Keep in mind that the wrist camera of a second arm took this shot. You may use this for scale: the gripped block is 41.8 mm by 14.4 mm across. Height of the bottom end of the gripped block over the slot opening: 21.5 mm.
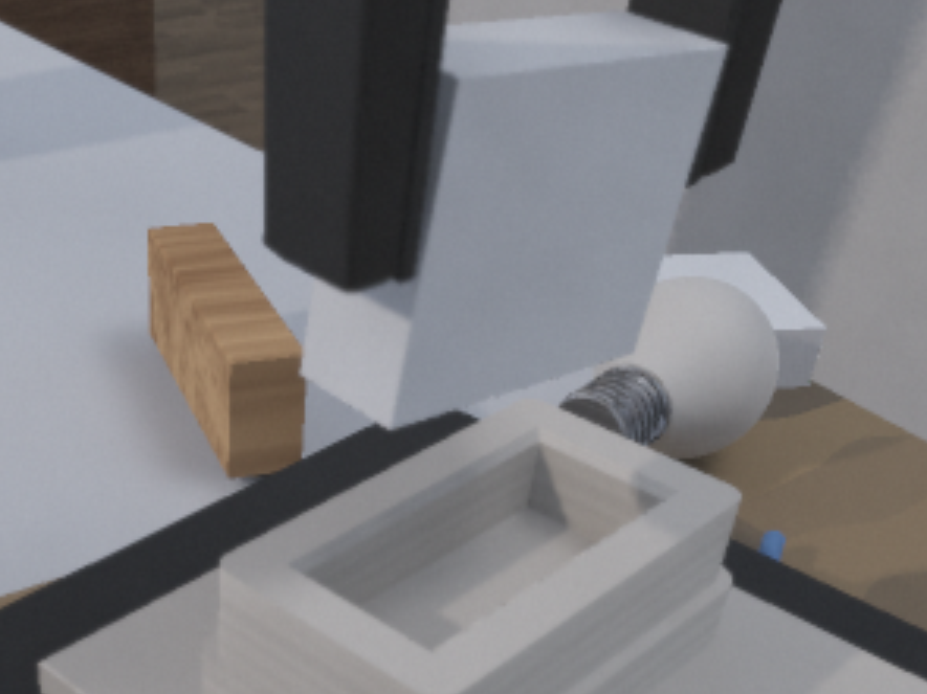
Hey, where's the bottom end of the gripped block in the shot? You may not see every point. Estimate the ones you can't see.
(474, 364)
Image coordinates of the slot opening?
(491, 526)
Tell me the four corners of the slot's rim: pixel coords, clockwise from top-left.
(302, 565), (540, 433), (665, 491), (431, 642)
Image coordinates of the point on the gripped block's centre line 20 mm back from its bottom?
(514, 192)
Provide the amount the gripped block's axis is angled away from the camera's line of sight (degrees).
66
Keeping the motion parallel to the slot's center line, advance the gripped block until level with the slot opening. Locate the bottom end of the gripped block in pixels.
(452, 520)
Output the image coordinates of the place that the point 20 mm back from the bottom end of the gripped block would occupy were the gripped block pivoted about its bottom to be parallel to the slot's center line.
(498, 193)
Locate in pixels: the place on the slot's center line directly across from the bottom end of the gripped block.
(517, 370)
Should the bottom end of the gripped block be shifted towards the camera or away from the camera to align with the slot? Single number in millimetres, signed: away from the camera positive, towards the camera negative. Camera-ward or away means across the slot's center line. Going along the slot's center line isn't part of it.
-0.2
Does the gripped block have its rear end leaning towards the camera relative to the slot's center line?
No
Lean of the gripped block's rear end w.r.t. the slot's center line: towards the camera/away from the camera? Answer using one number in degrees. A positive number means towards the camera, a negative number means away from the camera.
-3
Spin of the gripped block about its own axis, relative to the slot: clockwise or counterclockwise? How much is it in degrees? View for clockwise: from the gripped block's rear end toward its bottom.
5° clockwise
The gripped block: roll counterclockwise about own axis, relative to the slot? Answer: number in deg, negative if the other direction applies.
-5
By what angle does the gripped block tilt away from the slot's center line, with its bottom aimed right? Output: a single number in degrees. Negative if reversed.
-5
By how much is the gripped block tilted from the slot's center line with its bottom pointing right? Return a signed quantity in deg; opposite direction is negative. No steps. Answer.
-5
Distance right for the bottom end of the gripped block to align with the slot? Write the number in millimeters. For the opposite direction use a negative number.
5.0
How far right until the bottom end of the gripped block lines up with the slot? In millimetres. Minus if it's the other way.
5.0
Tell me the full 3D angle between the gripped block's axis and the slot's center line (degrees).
5
